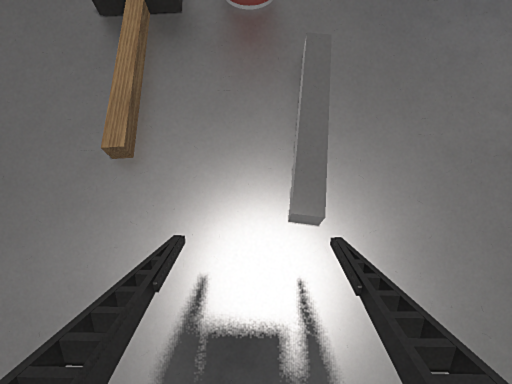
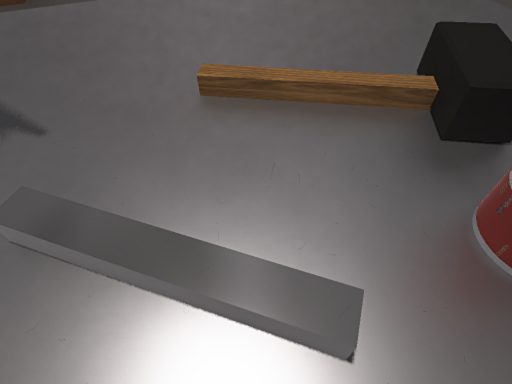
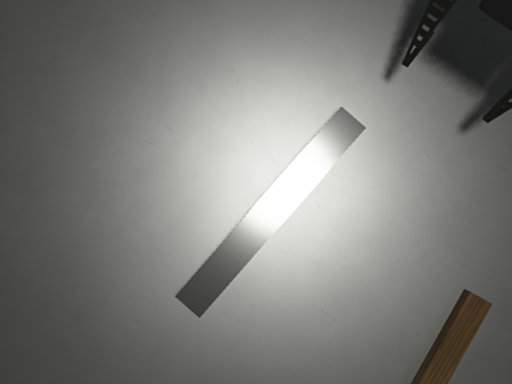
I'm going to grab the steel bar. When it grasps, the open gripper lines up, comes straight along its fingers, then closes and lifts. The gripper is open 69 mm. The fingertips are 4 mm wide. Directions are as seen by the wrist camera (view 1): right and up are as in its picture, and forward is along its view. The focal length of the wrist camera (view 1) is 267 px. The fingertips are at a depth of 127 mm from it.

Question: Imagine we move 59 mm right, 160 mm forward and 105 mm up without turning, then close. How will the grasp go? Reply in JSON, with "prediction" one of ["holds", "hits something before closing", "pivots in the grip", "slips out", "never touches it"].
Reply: {"prediction": "holds"}

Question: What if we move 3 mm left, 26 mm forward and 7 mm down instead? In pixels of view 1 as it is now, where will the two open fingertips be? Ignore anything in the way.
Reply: [192, 242] and [312, 244]

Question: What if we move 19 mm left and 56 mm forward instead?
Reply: [178, 224] and [279, 226]

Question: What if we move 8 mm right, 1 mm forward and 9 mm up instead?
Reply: [203, 220] and [346, 222]

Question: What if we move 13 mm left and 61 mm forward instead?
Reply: [189, 223] and [287, 224]

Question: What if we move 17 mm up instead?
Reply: [185, 204] and [330, 206]

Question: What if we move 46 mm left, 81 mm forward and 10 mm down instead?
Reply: [154, 233] and [242, 234]

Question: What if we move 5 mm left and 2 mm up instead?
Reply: [175, 233] and [319, 235]

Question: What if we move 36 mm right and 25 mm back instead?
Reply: [260, 250] and [441, 252]
